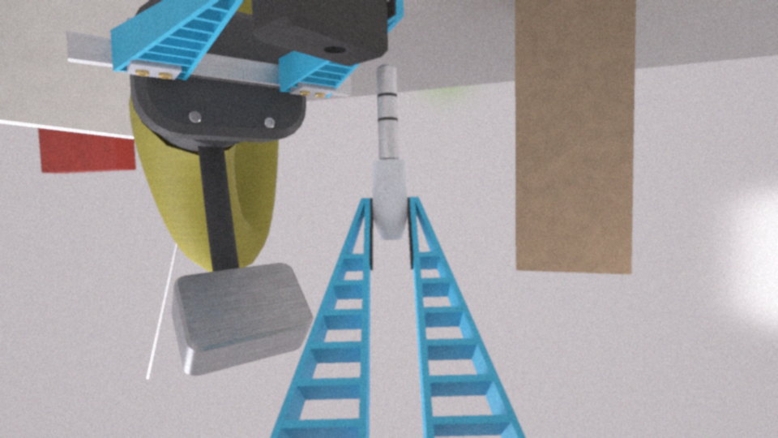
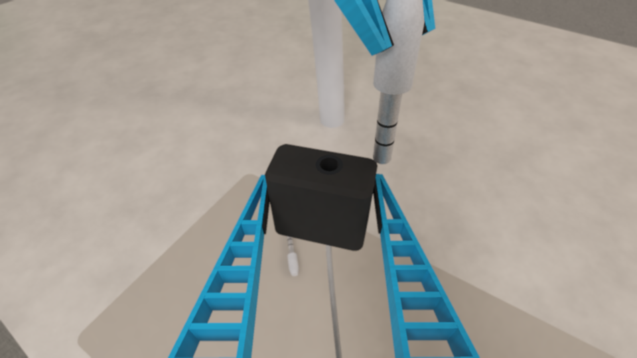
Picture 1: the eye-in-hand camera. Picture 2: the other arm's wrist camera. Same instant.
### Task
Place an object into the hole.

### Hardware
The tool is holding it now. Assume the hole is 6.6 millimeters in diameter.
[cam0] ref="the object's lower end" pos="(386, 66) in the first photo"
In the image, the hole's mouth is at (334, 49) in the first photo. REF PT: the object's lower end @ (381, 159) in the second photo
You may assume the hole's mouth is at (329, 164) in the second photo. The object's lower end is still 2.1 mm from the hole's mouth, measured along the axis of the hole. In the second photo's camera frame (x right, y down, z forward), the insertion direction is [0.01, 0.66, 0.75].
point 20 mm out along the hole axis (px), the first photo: (336, 119)
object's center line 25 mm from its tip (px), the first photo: (388, 145)
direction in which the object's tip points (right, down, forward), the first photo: [-0.03, -1.00, -0.03]
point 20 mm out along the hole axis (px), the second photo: (330, 120)
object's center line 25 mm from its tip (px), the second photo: (390, 98)
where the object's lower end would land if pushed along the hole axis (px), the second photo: (380, 164)
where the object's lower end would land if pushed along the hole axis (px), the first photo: (386, 59)
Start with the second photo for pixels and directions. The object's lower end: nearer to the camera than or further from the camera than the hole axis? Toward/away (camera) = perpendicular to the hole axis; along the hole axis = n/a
further
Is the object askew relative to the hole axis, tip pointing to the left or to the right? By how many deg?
right, 1 degree
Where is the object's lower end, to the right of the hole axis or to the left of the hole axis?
right
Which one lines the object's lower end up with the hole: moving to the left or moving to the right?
left
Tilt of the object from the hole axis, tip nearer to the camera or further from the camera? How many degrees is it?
nearer, 2 degrees
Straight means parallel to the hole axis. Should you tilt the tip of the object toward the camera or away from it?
away
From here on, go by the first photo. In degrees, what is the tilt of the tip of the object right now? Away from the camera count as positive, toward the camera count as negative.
+2°
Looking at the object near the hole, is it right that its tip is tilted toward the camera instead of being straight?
No
